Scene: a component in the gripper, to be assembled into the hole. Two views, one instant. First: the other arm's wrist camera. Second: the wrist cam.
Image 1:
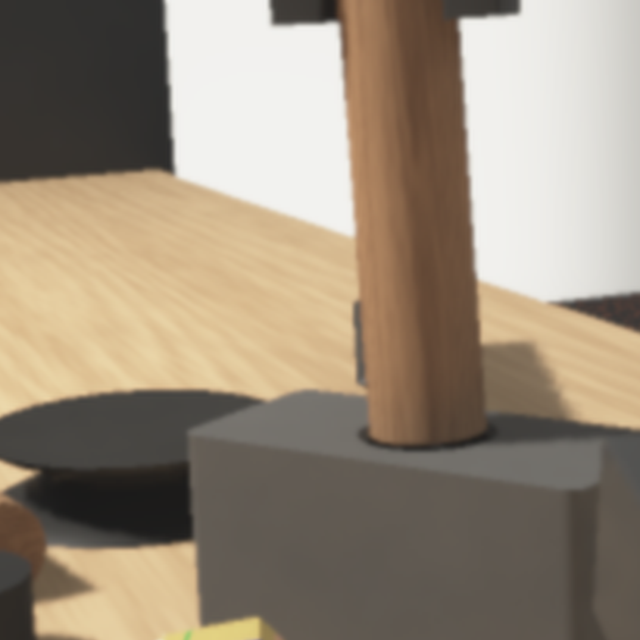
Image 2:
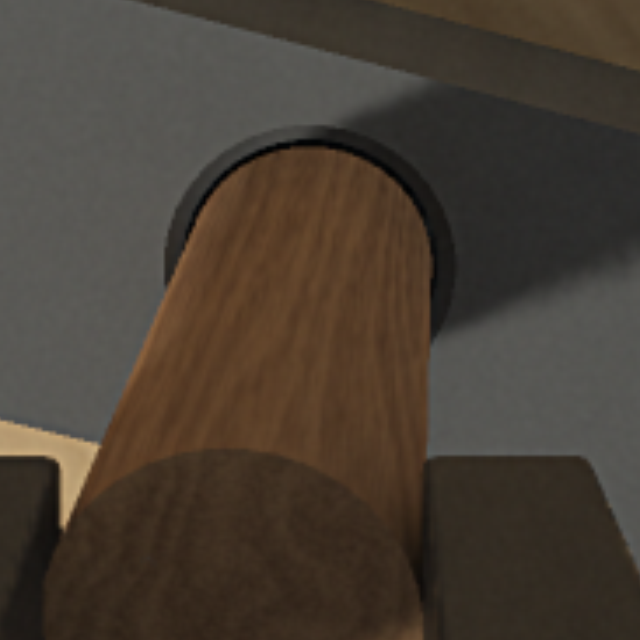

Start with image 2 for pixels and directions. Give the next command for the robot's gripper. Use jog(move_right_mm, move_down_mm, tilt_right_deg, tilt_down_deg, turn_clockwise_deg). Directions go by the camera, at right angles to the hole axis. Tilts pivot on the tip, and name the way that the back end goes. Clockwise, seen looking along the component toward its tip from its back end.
jog(0.0, 0.4, 2, 0, 0)
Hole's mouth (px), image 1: (427, 432)
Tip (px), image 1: (428, 429)
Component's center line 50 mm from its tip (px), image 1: (408, 148)
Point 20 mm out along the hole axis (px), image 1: (424, 322)
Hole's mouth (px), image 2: (309, 268)
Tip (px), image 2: (309, 265)
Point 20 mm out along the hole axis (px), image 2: (306, 328)
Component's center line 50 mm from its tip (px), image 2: (270, 448)
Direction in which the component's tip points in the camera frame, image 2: [0.04, -0.25, 0.97]
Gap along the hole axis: 1 mm
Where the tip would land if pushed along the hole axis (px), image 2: (310, 264)
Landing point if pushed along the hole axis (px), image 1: (428, 432)

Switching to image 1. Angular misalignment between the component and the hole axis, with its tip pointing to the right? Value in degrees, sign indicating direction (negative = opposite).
2.2

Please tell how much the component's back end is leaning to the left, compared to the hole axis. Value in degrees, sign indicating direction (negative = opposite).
2.2
